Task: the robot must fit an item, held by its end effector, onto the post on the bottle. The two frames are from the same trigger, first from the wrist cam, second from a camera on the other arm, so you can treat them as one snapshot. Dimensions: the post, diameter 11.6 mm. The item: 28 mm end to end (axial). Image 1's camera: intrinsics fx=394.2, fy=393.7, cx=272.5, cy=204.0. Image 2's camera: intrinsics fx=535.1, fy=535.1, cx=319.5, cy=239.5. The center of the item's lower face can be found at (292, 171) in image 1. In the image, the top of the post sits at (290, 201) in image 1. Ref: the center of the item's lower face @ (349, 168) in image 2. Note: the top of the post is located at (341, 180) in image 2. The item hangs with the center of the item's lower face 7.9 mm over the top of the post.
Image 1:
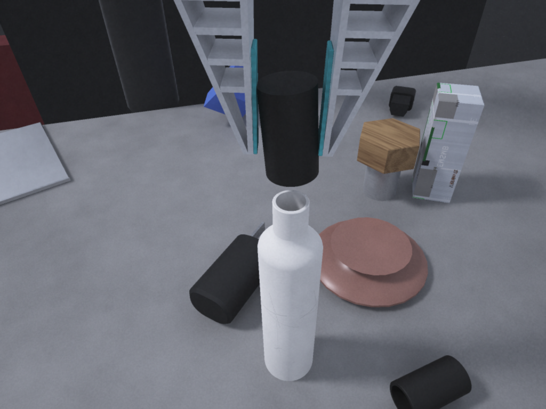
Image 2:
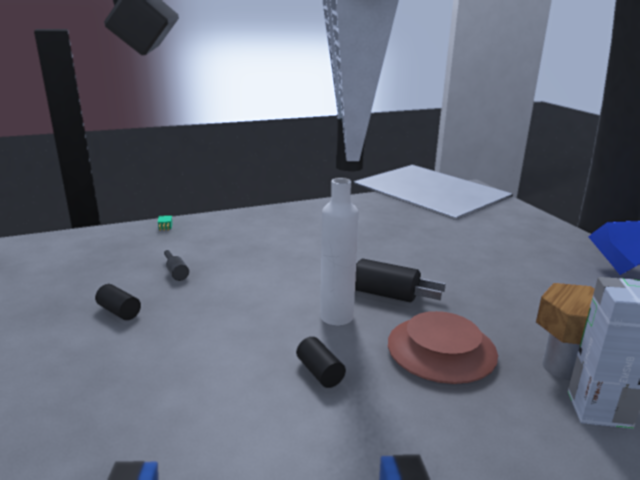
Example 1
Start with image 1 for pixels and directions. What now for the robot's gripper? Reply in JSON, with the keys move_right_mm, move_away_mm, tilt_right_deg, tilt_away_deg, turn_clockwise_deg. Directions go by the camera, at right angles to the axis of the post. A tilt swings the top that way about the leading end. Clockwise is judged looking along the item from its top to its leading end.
{"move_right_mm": -0.3, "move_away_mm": -4.5, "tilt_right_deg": 4, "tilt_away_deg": -1, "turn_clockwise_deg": 0}
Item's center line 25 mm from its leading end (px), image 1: (287, 94)
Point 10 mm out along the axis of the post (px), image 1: (291, 174)
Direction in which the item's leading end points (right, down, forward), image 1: [0.08, 0.77, 0.63]
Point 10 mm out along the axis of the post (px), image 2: (341, 164)
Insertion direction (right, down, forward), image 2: [-0.02, 0.91, 0.42]
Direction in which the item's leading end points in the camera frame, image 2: [-0.03, 0.93, 0.35]
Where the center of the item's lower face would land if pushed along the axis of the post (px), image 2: (348, 181)
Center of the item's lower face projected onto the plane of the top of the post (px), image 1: (292, 192)
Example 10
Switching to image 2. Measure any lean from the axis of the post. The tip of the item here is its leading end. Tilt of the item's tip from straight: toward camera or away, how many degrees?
Toward, 4°
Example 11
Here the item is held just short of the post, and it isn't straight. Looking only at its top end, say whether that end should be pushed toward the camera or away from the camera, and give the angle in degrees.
Toward the camera, 4°
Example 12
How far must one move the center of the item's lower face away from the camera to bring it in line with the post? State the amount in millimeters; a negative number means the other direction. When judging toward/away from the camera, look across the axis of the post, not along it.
-0.3
